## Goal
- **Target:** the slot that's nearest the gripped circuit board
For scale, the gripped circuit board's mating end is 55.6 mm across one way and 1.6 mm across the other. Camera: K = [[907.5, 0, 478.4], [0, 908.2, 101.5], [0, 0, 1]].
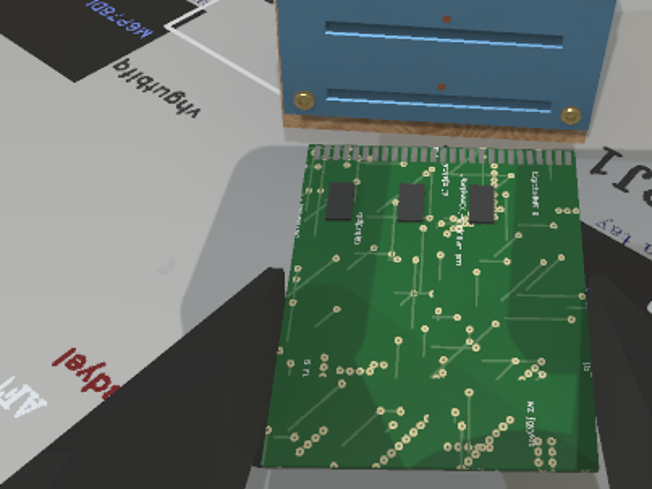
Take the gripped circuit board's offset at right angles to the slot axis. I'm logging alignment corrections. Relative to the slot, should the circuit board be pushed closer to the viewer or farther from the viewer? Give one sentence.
It should be pushed closer to the viewer.
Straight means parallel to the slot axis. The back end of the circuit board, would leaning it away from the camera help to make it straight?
No
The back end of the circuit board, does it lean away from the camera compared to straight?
Yes
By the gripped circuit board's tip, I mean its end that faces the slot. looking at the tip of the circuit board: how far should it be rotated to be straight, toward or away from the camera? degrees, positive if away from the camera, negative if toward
+11.6°
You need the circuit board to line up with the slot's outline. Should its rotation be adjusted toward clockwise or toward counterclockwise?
It should be adjusted toward clockwise.
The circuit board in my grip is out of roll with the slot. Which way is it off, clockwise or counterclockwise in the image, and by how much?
Counterclockwise, by 3.1°.
